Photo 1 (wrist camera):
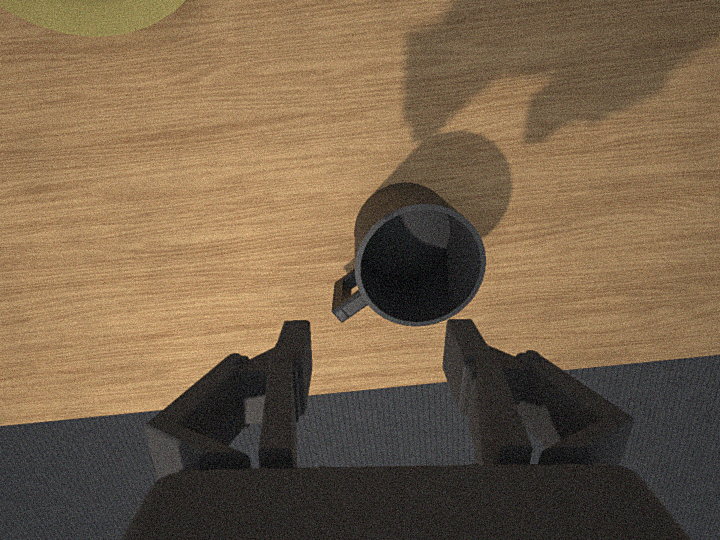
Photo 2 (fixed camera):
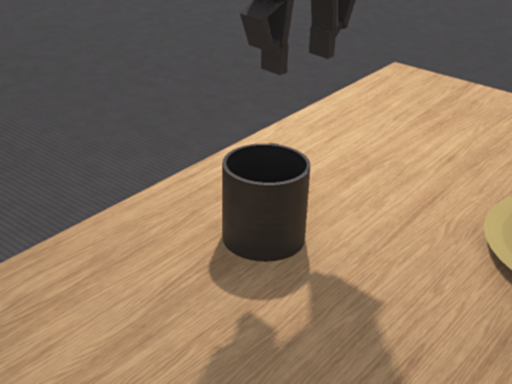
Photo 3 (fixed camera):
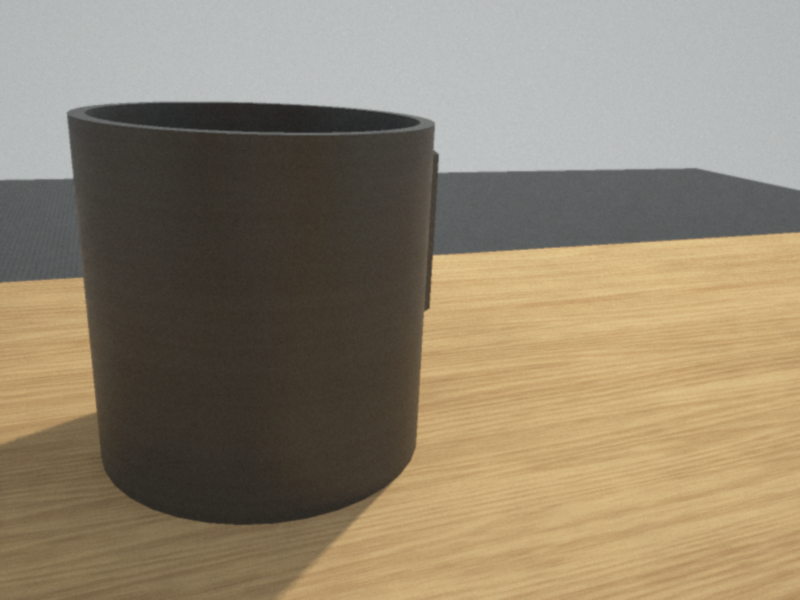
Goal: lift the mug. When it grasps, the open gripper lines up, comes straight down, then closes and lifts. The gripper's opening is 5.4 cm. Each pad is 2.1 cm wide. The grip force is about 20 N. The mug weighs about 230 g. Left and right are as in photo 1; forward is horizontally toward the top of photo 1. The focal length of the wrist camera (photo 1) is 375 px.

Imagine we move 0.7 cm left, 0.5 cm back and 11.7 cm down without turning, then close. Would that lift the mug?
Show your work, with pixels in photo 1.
Open fingertips: (318, 259) and (395, 259)
Their height above the table: 6.2 cm
Way in: clear.
The fingers overlap it by 2.4 cm from their tips.
Width at the pads: 0.5 cm
Once gripped, the pads press on it about 5° from head-on.
Weight: about 230 g
Center of mass: (403, 249), 3.6 cm horizontally from the middle of where it's gripped
The pads can hold that.
Answer: Yes.

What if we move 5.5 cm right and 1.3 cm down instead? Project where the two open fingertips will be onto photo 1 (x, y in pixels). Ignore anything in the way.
(440, 328) and (561, 327)

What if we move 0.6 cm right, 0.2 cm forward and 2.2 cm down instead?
(330, 315) and (447, 314)

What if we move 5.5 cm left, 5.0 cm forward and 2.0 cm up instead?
(116, 245) and (293, 244)

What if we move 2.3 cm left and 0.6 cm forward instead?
(254, 333) and (389, 332)

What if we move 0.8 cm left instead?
(291, 346) and (424, 344)

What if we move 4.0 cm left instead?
(213, 346) and (346, 345)

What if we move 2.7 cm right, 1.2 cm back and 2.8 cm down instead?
(374, 334) and (484, 333)

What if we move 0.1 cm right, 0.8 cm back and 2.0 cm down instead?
(318, 336) and (434, 335)
